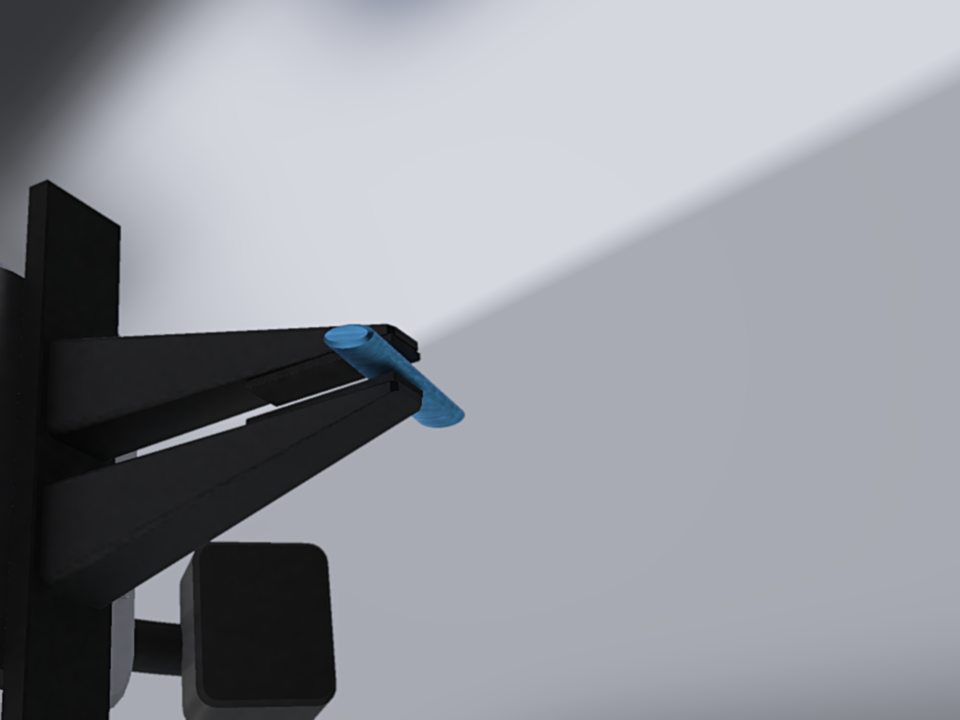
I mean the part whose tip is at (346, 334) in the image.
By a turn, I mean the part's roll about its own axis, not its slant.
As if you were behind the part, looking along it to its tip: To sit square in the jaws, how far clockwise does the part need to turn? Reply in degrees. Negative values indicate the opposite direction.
+15
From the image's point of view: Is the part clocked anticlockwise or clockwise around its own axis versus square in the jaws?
clockwise
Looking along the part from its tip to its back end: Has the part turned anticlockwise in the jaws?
no
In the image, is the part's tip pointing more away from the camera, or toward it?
toward
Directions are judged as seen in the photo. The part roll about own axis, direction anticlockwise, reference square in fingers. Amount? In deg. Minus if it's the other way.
-15
